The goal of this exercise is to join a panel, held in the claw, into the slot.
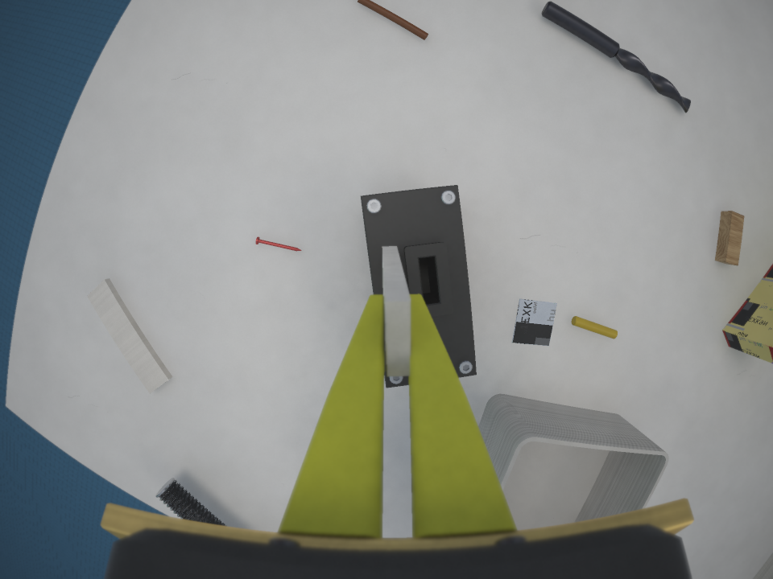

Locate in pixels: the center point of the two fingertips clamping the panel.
[395, 308]
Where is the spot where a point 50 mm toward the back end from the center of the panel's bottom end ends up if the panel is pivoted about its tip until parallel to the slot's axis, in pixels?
[396, 285]
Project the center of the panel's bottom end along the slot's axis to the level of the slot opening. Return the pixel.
[389, 267]
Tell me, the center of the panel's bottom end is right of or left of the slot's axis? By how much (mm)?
left, 18.1 mm
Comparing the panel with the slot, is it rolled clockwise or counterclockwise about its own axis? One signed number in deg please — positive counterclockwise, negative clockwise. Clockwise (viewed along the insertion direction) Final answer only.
-6
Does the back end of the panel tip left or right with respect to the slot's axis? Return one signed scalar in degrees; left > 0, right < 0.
1
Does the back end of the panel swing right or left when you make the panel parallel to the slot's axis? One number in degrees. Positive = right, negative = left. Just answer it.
1
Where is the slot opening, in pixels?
[429, 280]
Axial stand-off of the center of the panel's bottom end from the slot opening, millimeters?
Unclear from nearly end-on: about 0 to 18 mm. A look from the side would settle it.
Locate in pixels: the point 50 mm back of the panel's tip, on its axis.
[394, 305]
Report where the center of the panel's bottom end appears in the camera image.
[389, 269]
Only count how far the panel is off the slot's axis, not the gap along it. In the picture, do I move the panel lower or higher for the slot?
Move it lower in the picture.
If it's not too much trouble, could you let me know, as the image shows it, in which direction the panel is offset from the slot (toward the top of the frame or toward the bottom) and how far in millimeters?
Toward the top of the frame, 6.0 mm
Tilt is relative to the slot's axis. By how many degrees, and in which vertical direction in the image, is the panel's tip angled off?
7° up
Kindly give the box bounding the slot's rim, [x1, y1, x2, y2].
[418, 256, 439, 305]
